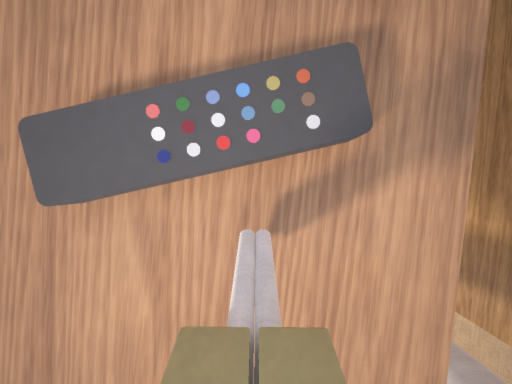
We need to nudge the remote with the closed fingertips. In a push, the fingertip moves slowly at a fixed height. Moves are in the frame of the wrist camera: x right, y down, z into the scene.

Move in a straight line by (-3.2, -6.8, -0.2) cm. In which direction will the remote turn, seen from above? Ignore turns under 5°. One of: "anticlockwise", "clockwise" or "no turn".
no turn
